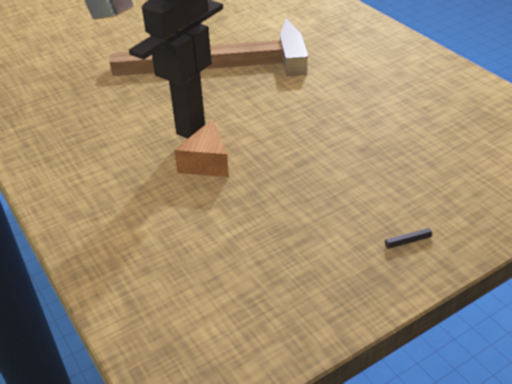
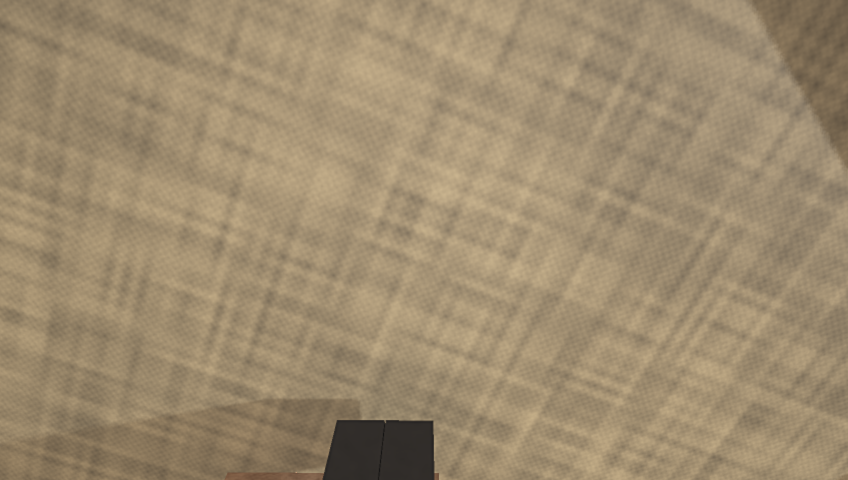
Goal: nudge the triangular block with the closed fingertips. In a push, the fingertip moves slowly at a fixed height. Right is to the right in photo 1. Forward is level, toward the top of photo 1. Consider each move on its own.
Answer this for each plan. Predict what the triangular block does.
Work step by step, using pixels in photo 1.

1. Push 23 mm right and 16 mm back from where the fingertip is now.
Center of mass: (206, 152)
Path: (191, 133) to (213, 142)
Looking along the push, its line passes 19 mm left of the center of mass.
Pushing on the left turns it clockwise.
Answer: It slides, and turns clockwise by about 30° (seen from above).

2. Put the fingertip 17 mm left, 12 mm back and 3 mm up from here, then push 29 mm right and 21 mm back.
Center of mass: (206, 152)
Path: (173, 138) to (200, 150)
The line of the push goes through the center of mass.
That leaves almost no lever to turn it.
Answer: It slides along with almost no turn.

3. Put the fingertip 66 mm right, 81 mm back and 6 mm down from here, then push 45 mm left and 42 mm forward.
Center of mass: (206, 152)
Path: (256, 188) to (210, 161)
The line of the push goes through the center of mass.
That leaves almost no lever to turn it.
Answer: It slides along with almost no turn.
